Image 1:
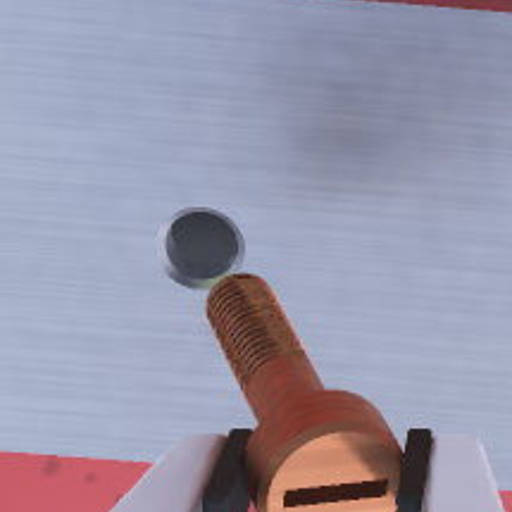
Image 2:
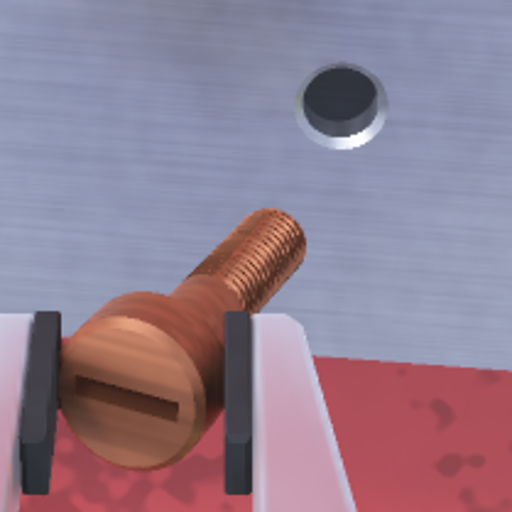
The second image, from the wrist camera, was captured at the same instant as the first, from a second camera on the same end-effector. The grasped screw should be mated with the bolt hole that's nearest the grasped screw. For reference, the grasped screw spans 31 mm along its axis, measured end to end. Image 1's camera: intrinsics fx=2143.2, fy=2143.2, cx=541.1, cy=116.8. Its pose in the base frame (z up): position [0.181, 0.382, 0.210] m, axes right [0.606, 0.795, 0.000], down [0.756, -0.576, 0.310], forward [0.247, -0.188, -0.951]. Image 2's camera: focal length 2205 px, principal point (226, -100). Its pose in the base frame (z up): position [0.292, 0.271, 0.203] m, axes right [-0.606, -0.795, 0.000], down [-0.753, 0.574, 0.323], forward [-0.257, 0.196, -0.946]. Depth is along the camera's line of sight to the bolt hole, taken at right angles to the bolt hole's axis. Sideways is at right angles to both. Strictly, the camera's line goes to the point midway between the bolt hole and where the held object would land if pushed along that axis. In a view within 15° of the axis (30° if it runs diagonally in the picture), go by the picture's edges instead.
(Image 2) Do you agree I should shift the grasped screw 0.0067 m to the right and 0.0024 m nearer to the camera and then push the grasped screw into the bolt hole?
No. Swing the grasped screw's back end 20° to the right and 8° further from the camera, pivoting on its leading end. Then make that move, and guide it straight in.

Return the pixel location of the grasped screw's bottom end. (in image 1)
(238, 302)

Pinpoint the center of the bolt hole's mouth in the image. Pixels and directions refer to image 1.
(200, 248)

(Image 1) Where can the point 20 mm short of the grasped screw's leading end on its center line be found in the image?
(298, 420)

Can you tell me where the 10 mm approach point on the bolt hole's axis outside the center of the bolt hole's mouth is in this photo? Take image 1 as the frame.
(183, 289)

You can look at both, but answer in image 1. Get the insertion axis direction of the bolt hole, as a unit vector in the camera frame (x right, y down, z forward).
[0.00, -0.31, 0.95]

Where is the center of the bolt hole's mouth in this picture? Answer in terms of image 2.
(341, 106)

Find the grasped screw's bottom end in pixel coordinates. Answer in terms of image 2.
(273, 240)

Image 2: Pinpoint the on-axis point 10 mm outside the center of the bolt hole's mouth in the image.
(347, 154)

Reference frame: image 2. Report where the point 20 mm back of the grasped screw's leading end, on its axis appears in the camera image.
(183, 337)

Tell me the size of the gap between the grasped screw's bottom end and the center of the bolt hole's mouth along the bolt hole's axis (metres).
0.0200 m

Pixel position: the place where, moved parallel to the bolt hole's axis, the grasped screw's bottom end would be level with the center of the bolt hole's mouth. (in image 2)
(269, 136)

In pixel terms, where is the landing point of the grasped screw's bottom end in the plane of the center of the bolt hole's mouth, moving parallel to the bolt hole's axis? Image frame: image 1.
(267, 218)
